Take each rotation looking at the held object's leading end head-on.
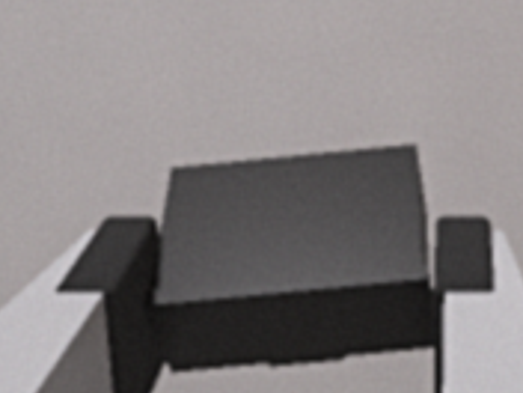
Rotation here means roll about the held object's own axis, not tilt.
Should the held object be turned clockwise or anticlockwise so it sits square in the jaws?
anticlockwise

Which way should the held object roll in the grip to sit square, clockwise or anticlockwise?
anticlockwise
